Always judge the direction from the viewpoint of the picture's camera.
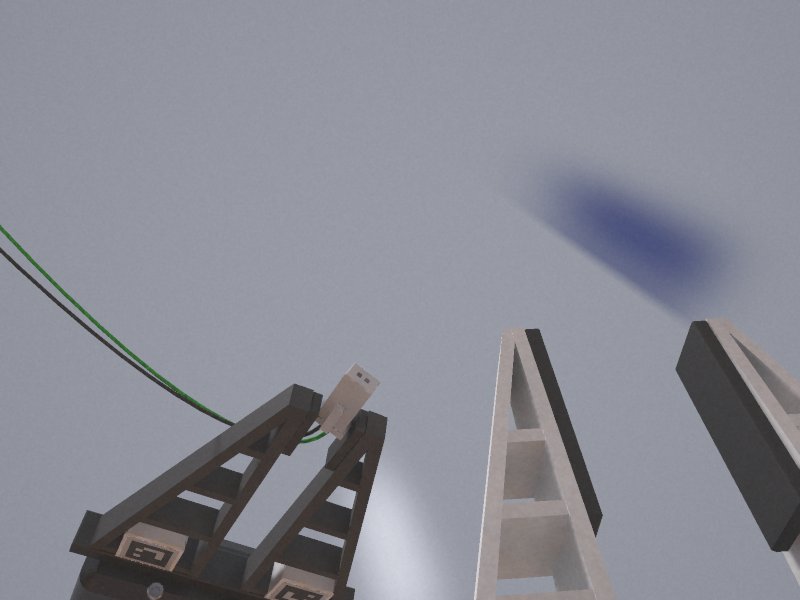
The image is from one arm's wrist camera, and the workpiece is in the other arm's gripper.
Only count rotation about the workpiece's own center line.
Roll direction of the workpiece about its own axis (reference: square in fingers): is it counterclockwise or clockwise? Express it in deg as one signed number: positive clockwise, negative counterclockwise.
+22
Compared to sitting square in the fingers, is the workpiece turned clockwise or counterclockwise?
clockwise
